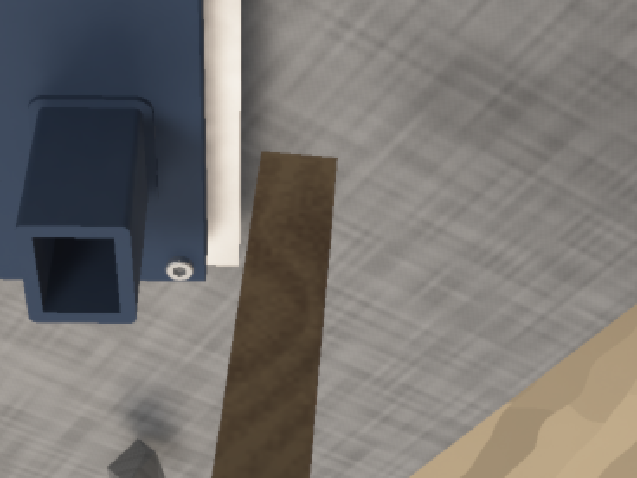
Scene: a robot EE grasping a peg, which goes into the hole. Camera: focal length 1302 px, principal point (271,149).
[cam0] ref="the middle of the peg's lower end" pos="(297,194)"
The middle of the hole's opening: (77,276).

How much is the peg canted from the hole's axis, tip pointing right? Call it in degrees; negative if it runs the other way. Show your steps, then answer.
Tip at (297,194)
50 mm back along its center line: (267,446)
If it were straight, that would be at (303,447)
The difference has a component of 36.1 px left
At about 7.19 px/mm, that's 36.1 / 7.19 = 5.0 mm
Its rear end leans asin(5.0 / 50) = 6° that way, so its tip points right
Answer: 6
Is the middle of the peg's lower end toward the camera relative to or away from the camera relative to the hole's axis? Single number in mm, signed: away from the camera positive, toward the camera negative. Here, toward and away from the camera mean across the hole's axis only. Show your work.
Tip at (297,194), hole at (77,276)
Gap along the axis ≈ 1.6 mm
Pushed straight in, it lands at (297,187)
Its miss has a component of 101.9 px toward the camera
Scale that way ≈ 3.99 px/mm
Offset = 101.9 / 3.99 = 25.5 mm
Answer: -25.5
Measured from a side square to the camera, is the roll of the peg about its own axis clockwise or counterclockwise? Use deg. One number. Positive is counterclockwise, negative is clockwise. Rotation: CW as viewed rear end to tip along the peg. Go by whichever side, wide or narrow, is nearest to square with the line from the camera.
3
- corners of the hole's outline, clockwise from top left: (31,237), (114,238), (120,313), (43,312)
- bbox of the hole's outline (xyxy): [31, 237, 120, 313]
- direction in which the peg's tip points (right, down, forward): [0.10, -0.67, 0.73]
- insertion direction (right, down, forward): [0.00, -0.68, 0.74]
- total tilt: 6 degrees
